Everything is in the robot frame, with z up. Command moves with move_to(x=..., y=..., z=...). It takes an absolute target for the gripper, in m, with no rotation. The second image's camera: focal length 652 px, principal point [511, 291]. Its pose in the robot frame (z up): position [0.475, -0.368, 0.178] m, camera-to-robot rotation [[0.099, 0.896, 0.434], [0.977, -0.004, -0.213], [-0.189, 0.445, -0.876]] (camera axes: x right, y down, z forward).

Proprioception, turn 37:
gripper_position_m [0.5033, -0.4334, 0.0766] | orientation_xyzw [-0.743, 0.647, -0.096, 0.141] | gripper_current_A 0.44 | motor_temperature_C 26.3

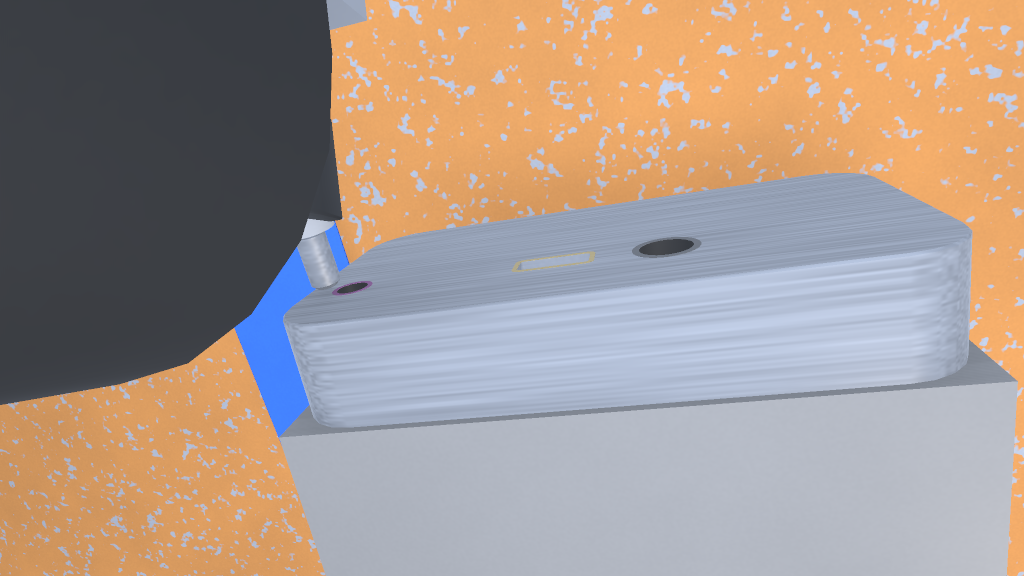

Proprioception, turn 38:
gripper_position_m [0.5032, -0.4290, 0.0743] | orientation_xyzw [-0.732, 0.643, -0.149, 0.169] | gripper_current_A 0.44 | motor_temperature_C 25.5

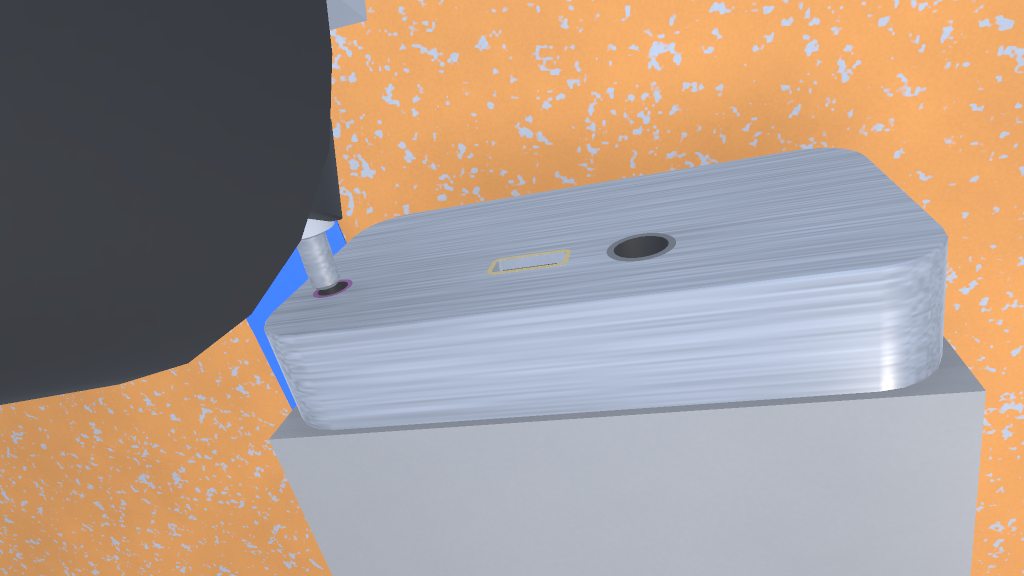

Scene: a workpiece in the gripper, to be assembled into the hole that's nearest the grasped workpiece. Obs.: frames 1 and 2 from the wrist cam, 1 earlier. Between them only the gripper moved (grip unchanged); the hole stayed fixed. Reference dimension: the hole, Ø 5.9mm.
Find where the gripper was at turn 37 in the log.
[0.5033, -0.4334, 0.0766]
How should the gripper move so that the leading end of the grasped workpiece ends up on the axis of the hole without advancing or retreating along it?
move_to(x=0.5032, y=-0.4290, z=0.0729)
